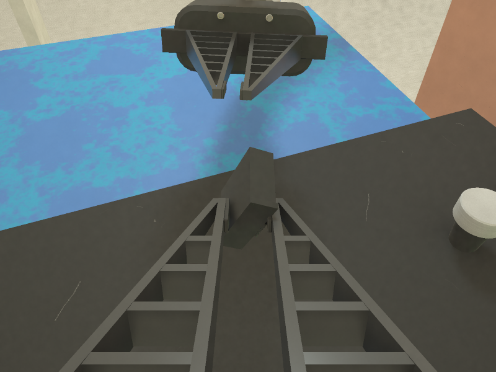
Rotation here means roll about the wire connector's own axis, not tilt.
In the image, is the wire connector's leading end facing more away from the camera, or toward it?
away
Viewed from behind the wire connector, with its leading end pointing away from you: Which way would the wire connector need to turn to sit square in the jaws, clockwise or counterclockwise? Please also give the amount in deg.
counterclockwise, 23°
